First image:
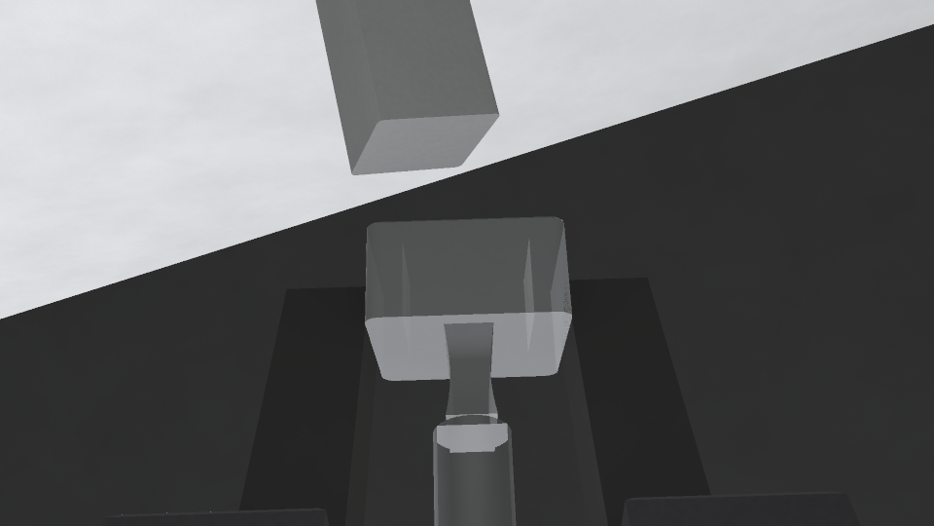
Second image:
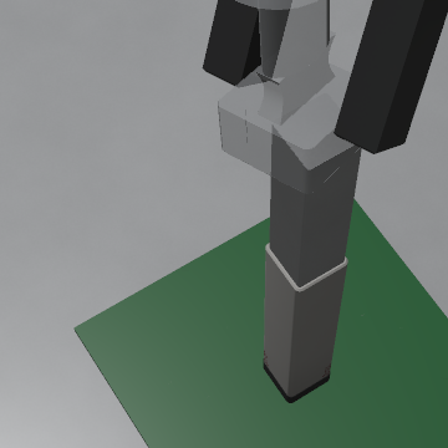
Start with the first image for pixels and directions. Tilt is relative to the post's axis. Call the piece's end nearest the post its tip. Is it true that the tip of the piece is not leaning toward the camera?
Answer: Yes
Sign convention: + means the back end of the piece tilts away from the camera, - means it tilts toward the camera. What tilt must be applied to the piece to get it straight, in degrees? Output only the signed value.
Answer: +11
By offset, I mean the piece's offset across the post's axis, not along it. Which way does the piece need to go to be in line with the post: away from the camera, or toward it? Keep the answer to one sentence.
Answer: It needs to go toward the camera.
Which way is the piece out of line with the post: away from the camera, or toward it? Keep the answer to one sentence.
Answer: It is out of line away from the camera.
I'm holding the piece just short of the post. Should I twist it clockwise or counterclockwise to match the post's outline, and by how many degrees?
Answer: Clockwise, 19 degrees.
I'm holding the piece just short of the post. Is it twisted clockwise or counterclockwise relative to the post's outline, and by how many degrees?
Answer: Counterclockwise, 19 degrees.
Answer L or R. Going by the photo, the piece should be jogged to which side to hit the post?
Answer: L
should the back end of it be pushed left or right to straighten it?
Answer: right
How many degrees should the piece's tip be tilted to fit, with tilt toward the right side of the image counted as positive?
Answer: -10°
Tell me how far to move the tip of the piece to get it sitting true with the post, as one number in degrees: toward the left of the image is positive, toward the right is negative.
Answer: 10°
